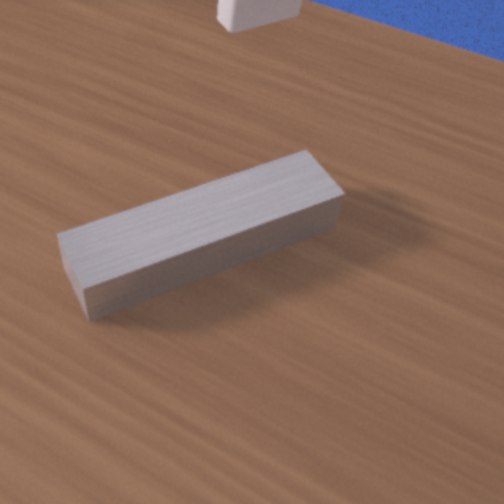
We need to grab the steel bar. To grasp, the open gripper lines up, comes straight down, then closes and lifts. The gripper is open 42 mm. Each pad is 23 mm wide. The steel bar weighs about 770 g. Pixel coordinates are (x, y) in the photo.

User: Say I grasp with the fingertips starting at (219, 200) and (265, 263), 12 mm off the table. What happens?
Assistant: A finger hits the steel bar on the way in.
